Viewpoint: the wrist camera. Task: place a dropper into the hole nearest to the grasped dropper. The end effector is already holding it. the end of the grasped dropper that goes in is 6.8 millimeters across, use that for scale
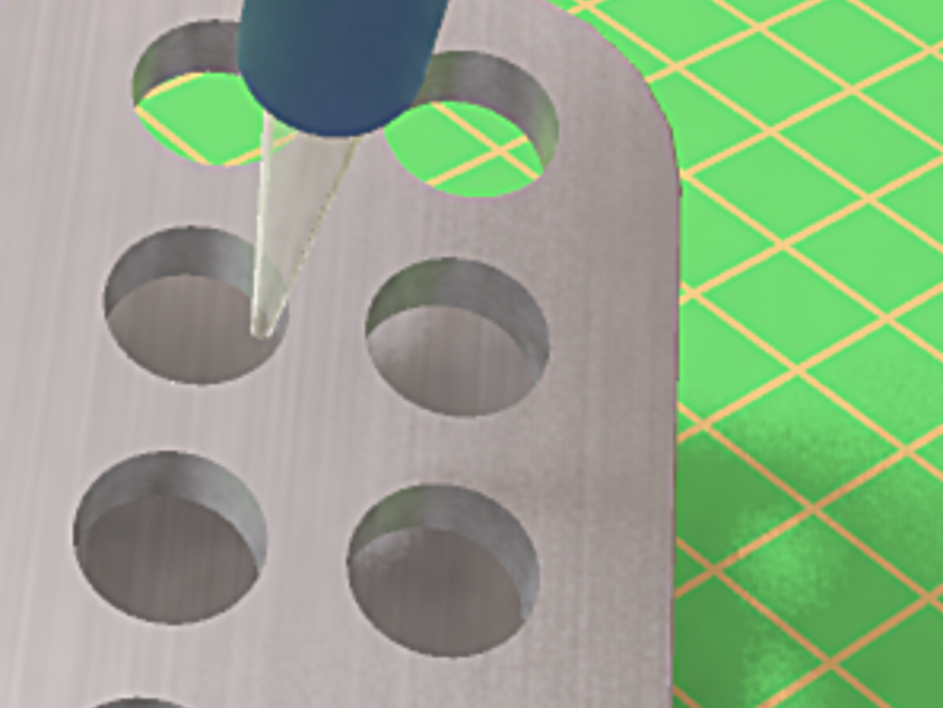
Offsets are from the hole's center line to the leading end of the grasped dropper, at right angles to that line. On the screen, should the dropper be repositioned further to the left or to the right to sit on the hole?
It should be repositioned further to the left.
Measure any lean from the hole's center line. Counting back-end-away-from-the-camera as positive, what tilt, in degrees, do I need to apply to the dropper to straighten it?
8 degrees
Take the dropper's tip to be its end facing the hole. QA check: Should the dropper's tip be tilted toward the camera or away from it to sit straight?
The tip should be tilted 8° toward the camera.
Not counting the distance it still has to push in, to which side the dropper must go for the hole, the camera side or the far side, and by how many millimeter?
To the camera side, 2.3 mm.
